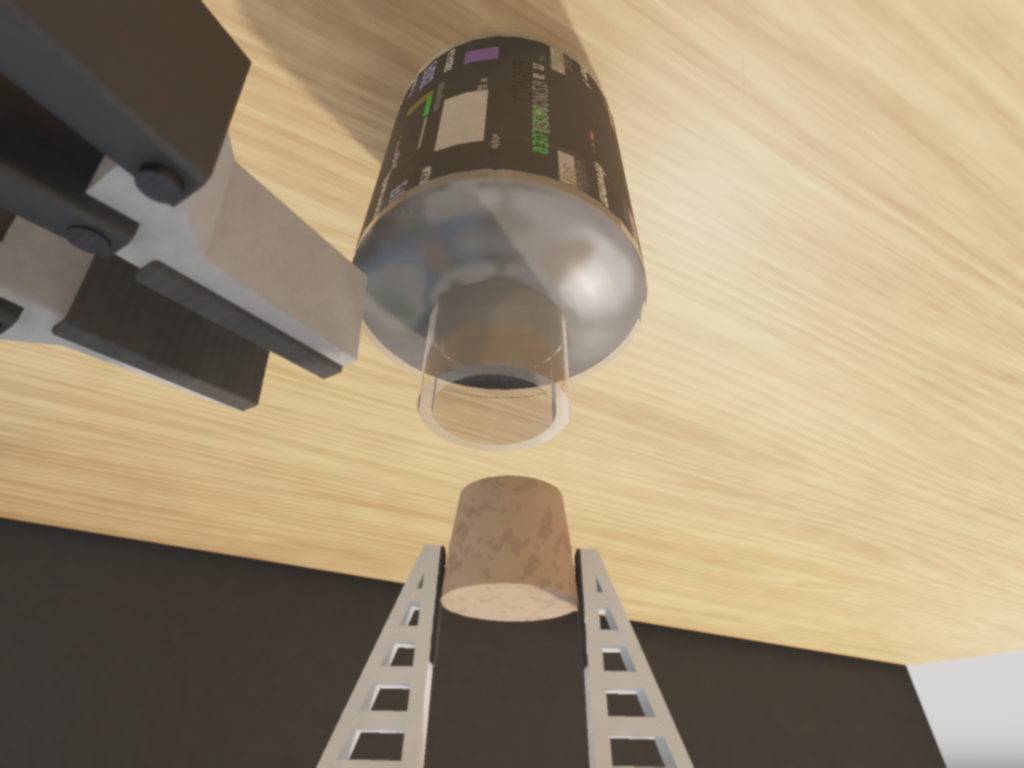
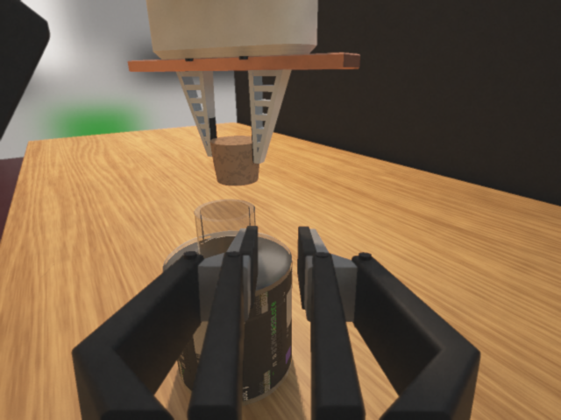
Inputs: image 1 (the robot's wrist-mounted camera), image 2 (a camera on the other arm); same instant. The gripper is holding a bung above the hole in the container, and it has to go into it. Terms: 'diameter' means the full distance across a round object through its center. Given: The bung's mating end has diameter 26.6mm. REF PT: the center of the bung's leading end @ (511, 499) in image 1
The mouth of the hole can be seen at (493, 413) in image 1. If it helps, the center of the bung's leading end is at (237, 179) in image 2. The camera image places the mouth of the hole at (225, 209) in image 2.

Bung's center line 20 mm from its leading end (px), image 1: (509, 588)
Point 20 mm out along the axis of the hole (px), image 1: (490, 498)
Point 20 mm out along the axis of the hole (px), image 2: (222, 174)
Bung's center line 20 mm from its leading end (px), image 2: (235, 145)
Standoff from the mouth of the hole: 11.7 mm
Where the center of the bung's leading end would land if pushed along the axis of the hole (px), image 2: (238, 198)
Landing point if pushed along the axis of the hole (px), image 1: (512, 455)
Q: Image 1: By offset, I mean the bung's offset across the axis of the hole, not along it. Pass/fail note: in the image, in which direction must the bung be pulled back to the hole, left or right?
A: Left
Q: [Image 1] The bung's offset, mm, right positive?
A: 4.5 mm
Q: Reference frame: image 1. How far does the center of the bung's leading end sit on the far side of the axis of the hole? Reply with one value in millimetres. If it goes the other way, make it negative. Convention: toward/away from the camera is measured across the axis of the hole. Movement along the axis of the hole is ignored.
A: 18.2
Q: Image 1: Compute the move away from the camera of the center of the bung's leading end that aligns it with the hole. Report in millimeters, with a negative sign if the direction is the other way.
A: -18.2
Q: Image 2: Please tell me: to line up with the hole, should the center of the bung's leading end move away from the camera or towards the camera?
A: Towards
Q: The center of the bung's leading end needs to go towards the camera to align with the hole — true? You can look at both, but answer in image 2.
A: Yes
